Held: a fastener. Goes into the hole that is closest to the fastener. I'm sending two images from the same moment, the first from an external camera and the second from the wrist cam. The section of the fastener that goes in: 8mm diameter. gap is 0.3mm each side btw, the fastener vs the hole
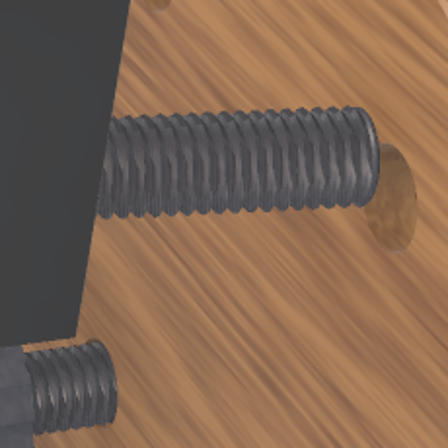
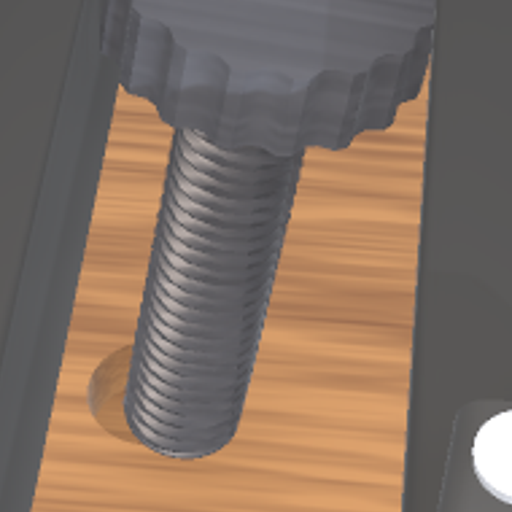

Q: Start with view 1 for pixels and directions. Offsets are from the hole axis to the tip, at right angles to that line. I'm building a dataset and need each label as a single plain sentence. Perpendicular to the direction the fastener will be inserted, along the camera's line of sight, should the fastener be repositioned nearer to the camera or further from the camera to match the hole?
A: It should be repositioned nearer to the camera.

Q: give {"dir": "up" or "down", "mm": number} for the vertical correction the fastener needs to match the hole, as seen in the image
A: {"dir": "down", "mm": 3.5}

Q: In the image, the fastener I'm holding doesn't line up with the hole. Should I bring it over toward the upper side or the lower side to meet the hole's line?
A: lower

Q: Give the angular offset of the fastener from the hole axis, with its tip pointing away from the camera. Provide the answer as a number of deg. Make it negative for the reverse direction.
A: -7

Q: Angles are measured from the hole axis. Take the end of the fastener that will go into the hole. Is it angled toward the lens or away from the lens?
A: Toward the lens

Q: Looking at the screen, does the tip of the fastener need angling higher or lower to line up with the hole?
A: Higher

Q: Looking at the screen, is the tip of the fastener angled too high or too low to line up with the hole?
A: Too low
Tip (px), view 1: (362, 156)
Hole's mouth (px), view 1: (389, 198)
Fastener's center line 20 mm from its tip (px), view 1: (115, 167)
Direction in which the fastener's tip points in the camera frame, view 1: [0.95, -0.03, 0.32]
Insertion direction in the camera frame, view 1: [0.89, -0.08, 0.45]
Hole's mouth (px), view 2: (151, 391)
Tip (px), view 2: (181, 412)
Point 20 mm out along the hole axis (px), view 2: (144, 188)
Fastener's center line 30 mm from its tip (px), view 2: (249, 94)
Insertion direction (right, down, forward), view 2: [-0.02, 0.78, 0.63]
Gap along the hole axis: 1.5 mm
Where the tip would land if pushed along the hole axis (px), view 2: (182, 426)
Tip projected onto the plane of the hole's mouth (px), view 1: (379, 154)
